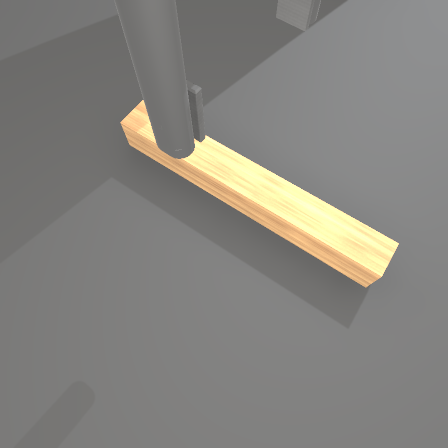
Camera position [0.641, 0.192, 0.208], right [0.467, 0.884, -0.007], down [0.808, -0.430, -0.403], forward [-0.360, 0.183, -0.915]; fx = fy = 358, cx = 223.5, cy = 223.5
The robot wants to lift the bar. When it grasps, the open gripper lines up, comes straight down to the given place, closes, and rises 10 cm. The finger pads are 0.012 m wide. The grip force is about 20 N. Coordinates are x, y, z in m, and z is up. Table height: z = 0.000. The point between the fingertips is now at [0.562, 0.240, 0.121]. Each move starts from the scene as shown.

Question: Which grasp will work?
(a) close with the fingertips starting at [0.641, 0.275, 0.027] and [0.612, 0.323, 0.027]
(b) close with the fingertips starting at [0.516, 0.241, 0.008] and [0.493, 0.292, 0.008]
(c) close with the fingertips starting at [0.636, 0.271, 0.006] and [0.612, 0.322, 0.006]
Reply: (c)

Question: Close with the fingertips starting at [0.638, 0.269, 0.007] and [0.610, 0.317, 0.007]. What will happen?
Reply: It's held firmly, and lifts cleanly.

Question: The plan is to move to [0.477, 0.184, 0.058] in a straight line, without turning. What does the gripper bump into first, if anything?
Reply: Nothing

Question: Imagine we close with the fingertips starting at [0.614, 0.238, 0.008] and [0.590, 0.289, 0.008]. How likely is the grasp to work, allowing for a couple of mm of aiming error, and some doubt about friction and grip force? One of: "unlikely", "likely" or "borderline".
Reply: borderline

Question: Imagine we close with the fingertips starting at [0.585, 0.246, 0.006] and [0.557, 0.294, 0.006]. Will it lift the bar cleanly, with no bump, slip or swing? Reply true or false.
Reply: true

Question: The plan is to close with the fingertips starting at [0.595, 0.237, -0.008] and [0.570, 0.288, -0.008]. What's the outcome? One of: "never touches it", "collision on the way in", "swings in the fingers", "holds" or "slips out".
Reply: collision on the way in
